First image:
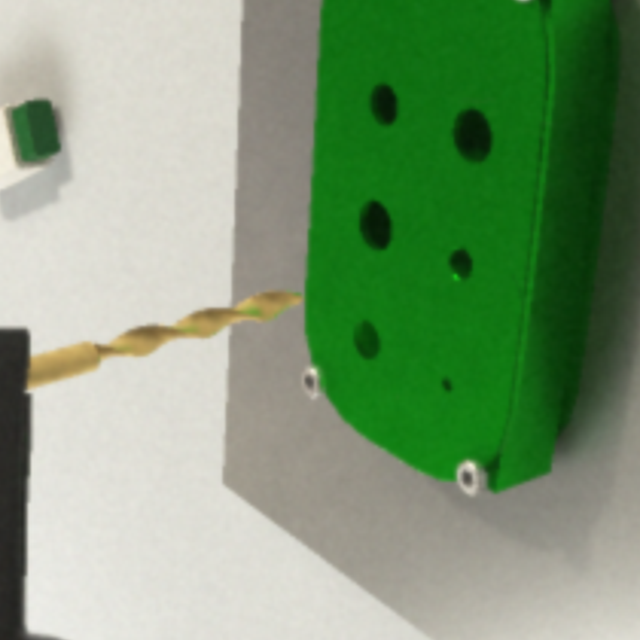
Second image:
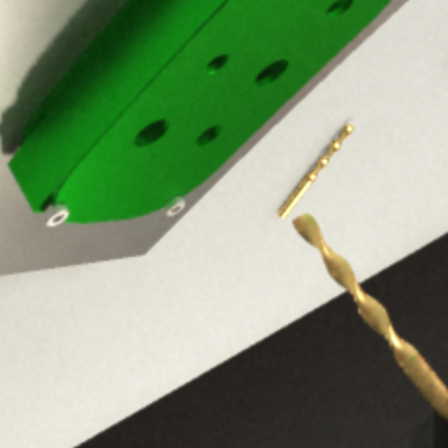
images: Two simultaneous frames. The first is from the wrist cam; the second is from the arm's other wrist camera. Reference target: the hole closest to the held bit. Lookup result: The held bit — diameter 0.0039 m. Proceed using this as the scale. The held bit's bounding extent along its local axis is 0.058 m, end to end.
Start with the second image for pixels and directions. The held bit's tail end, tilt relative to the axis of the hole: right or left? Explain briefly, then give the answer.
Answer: Leading end at (300, 217)
30 mm back along its center line: (403, 351)
If it were straight, that would be at (398, 355)
The difference has a component of 5.9 px right
At about 5.83 px/mm, that's 5.9 / 5.83 = 1.0 mm
Its tail end leans asin(1.0 / 30) = 2° that way, so its leading end points left
Answer: right
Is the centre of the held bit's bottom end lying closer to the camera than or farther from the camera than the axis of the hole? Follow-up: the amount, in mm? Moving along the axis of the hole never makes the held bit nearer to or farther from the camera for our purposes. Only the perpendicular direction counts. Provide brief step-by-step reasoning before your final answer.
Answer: The second image: leading end at (300, 217), hole at (217, 64)
The first image: leading end at (294, 298), hole at (460, 264)
Let g be the gap along the axis, d the offset away from the second image's camera, and s the offset to the right in the second image
s ≈ -3.6 mm
In the second image it looks 30.4 mm out along the axis: 0.9 g + 0.44 d = 30.4
In the first image it looks -0.6 mm across the axis (down is positive): -0.78 d + 0.62 s = -0.6
Solving: g = 34.8 mm, d = -2.1 mm
Answer: closer, 2.1 mm
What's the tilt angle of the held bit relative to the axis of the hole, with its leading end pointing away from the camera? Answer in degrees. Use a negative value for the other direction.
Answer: 2
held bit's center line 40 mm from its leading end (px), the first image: (36, 371)
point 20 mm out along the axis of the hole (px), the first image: (360, 287)
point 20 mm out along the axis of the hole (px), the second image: (273, 144)
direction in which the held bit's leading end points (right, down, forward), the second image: [-0.62, -0.76, 0.19]
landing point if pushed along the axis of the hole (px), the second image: (199, 71)
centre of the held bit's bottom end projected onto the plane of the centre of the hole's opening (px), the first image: (477, 256)
